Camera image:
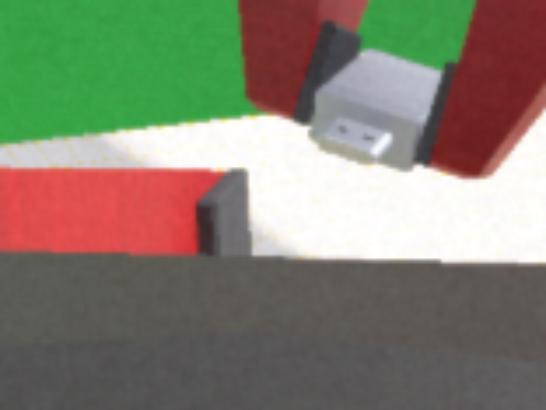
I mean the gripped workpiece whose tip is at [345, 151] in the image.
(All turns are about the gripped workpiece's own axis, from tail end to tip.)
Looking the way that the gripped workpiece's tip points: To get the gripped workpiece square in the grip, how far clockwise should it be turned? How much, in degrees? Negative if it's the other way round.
-1
